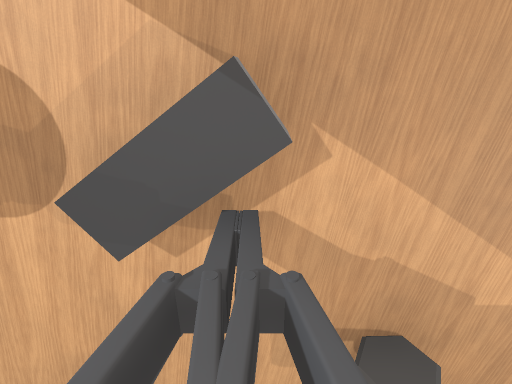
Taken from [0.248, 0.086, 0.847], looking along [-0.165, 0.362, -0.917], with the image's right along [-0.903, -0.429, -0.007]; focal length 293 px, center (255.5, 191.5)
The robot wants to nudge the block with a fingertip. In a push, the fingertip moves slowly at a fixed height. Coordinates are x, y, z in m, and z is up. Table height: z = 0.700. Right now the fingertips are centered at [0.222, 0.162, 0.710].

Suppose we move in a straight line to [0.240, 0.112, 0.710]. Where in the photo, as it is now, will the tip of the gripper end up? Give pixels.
[249, 127]

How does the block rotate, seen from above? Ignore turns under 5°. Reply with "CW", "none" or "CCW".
CCW
